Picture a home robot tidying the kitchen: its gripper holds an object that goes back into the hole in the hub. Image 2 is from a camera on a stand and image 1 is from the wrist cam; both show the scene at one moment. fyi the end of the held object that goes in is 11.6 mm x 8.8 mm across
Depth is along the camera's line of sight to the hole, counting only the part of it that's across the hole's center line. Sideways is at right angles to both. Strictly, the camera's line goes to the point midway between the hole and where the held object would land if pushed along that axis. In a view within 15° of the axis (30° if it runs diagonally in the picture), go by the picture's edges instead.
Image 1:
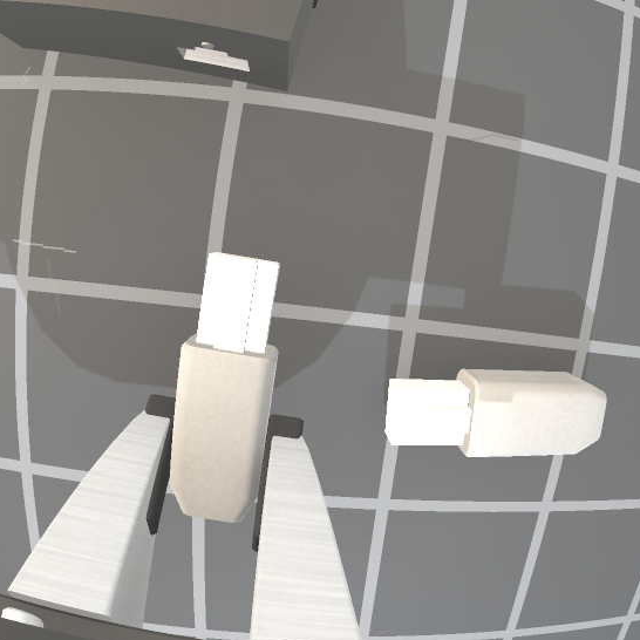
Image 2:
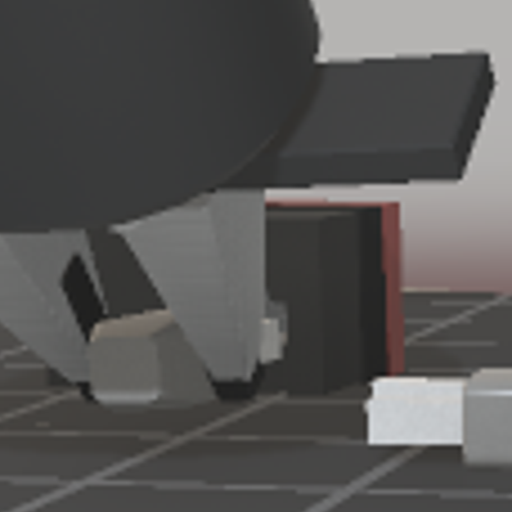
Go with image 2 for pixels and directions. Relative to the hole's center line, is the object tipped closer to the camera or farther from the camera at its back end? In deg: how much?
closer, 3°
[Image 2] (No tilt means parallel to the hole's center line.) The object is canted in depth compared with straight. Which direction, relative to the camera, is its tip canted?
Away from the camera
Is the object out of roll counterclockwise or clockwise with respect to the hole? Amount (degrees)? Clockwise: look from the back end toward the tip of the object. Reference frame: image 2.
counterclockwise, 2°
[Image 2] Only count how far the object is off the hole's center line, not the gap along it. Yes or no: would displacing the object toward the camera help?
No
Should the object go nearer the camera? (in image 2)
No
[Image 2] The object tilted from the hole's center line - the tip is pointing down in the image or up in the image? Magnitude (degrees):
down, 1°
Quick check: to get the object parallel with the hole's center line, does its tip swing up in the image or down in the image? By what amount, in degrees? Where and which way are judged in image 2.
up, 1°
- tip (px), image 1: (245, 257)
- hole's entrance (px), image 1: (214, 59)
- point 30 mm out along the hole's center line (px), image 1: (170, 229)
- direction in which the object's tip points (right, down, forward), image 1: [0.19, -0.97, -0.14]
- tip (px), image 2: (248, 338)
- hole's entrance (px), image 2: (255, 321)
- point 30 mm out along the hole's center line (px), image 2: (179, 341)
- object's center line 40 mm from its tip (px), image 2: (142, 364)
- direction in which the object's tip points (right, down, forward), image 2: [0.30, -0.22, 0.93]
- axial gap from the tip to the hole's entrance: 32.0 mm
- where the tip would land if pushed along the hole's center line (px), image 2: (325, 317)
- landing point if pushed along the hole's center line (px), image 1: (292, 74)
